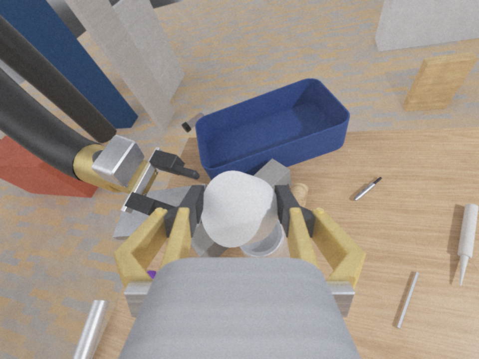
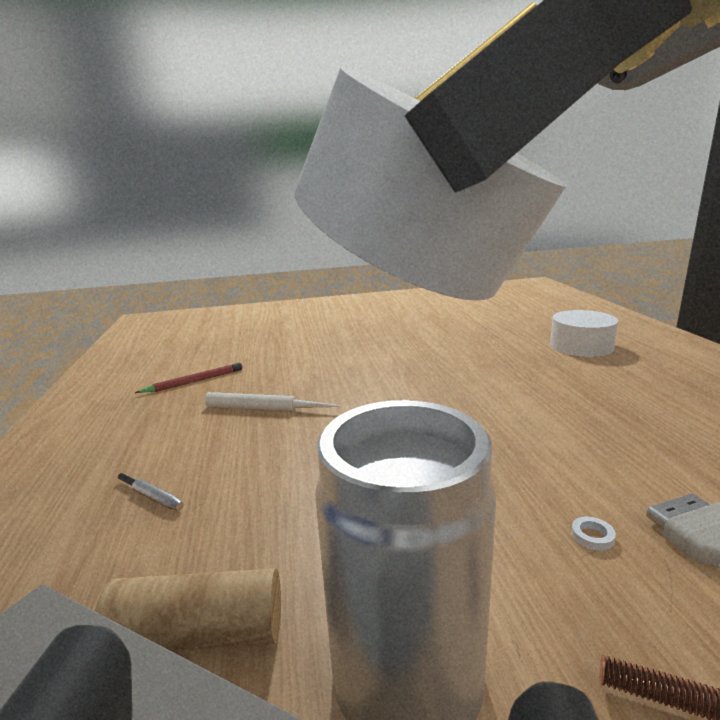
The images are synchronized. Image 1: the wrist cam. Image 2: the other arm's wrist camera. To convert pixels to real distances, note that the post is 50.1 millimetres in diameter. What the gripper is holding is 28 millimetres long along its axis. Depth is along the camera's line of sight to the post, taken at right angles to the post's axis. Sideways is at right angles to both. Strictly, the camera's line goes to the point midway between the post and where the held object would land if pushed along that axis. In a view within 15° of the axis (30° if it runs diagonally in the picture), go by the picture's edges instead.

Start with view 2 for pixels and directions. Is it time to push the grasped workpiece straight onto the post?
No. Tilt the grasped workpiece's back end 27.7 deg left and 9.5 deg away from the camera, pivoting on its lower end. Then slide it straight on.
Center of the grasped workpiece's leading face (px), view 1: [247, 208]
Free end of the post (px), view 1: [258, 232]
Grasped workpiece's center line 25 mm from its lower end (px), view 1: [231, 208]
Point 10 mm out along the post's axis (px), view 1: [257, 228]
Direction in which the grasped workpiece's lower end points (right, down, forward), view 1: [0.53, 0.14, 0.83]
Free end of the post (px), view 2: [403, 437]
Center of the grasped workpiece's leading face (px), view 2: [398, 237]
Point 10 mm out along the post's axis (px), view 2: [402, 406]
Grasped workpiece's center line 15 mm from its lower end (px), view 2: [427, 180]
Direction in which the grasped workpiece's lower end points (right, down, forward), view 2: [-0.41, 0.77, 0.50]
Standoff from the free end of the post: 57 mm
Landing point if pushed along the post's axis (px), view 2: [402, 436]
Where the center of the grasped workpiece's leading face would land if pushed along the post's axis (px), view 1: [259, 232]
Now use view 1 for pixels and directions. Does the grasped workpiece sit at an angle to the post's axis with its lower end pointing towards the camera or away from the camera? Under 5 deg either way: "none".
Away
